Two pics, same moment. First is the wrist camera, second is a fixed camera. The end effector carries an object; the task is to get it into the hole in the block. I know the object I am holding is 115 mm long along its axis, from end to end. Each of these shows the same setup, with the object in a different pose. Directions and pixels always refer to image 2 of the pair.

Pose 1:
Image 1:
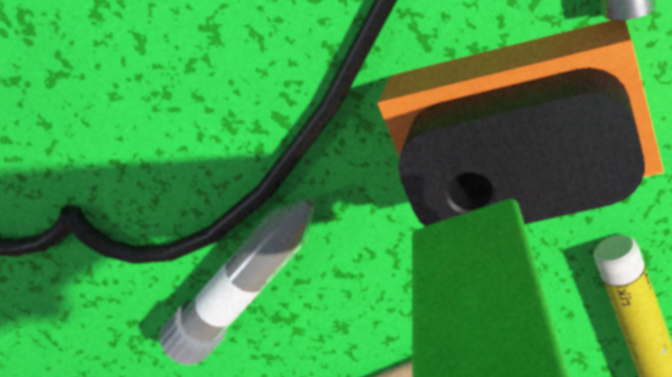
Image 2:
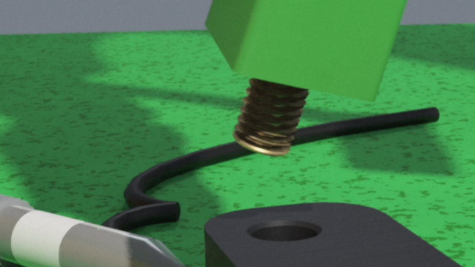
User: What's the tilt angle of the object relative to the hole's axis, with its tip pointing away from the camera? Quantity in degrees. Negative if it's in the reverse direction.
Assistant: 9

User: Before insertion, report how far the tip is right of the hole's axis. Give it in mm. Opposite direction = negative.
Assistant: -4

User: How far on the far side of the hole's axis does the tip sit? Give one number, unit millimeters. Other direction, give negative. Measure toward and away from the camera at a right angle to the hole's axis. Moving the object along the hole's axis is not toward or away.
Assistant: -3

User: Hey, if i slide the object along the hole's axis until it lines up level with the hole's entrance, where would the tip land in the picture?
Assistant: (262, 235)

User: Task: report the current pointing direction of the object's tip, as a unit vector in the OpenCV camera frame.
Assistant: [-0.28, 0.89, 0.36]

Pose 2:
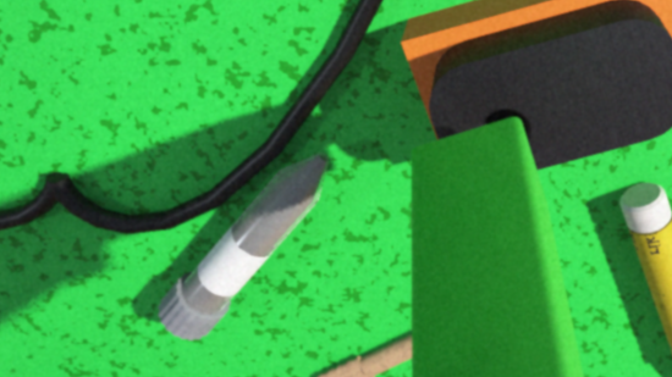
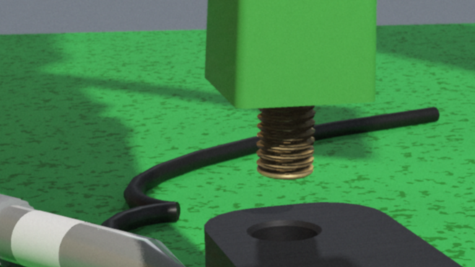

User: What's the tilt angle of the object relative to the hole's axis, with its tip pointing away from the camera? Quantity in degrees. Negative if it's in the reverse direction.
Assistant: 4

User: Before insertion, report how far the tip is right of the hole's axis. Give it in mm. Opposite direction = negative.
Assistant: 0

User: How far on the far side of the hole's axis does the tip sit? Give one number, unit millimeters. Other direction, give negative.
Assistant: 6

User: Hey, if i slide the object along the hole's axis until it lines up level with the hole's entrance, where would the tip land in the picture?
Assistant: (285, 219)

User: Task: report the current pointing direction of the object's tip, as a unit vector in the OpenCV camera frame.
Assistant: [-0.01, 0.96, 0.29]

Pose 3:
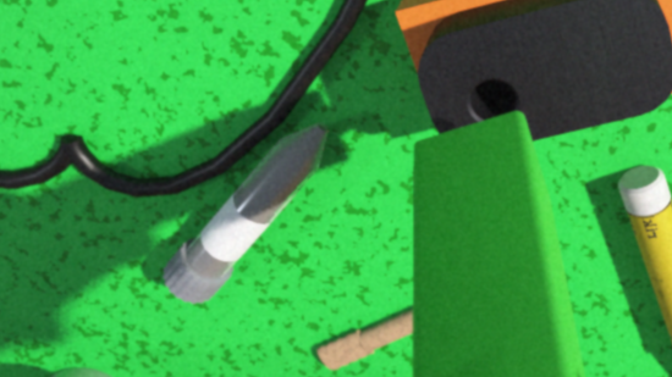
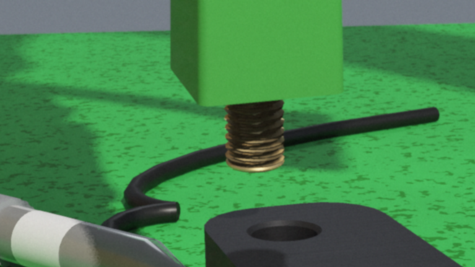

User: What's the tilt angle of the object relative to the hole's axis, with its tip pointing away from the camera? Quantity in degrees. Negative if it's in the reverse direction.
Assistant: 8

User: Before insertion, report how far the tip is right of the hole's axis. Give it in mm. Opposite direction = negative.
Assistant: -5

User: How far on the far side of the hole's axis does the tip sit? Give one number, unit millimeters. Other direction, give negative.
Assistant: 2

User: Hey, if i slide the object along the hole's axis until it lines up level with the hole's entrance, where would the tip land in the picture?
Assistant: (256, 227)

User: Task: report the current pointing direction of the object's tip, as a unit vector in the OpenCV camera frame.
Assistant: [0.02, 0.94, 0.35]

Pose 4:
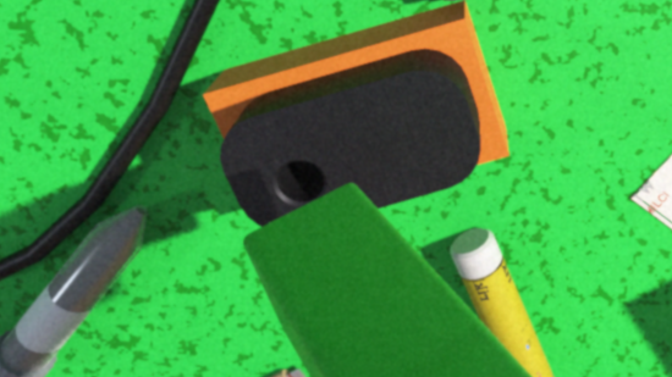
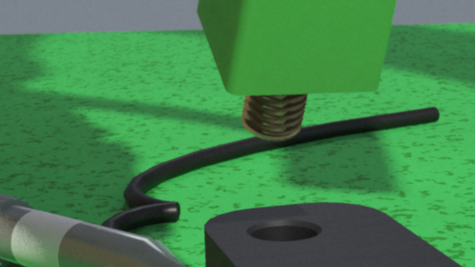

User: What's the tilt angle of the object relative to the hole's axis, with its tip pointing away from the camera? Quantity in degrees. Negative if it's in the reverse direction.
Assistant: 26

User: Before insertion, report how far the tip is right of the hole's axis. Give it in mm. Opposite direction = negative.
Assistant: -2

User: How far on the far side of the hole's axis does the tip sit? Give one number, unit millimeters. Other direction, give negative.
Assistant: -4

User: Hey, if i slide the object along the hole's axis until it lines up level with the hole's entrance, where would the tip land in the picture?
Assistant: (273, 238)

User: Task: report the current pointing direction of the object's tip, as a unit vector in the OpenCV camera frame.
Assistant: [-0.13, 0.77, 0.62]

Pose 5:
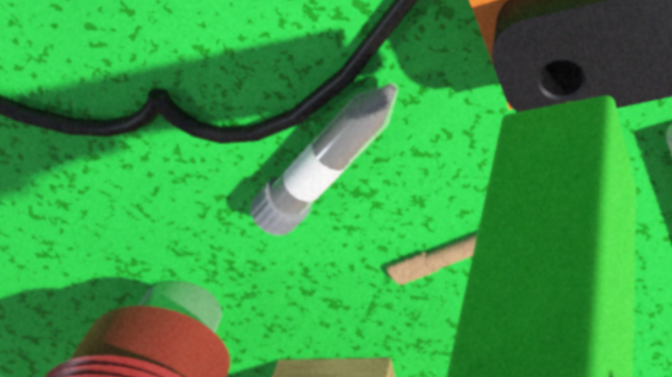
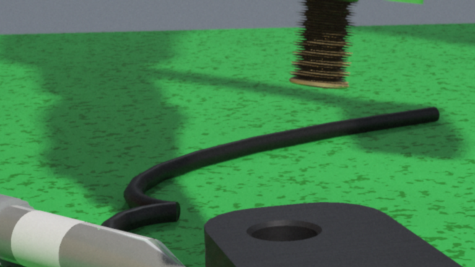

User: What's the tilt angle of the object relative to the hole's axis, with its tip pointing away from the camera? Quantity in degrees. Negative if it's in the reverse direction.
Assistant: -5

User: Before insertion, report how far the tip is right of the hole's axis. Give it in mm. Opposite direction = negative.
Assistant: 6

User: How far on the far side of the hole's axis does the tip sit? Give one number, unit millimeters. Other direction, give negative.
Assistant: -2

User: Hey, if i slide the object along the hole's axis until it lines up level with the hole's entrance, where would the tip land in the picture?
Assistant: (320, 233)

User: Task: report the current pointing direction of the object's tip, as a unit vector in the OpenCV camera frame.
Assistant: [-0.10, 0.98, 0.14]

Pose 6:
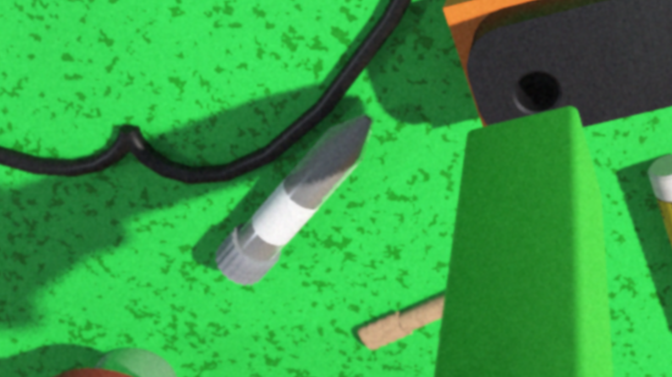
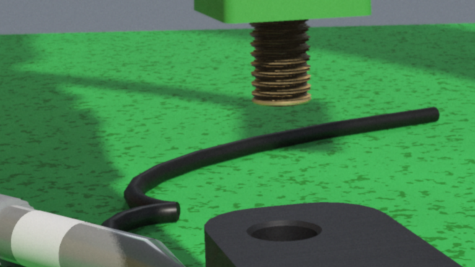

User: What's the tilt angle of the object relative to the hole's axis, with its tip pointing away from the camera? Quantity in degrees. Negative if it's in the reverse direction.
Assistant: 0

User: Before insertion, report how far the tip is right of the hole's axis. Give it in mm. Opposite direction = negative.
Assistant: 0

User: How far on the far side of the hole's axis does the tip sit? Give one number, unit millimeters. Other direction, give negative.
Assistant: 0

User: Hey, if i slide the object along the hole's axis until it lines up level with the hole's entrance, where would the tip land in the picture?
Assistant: (284, 230)

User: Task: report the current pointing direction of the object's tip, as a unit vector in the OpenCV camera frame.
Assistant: [0.03, 0.97, 0.22]
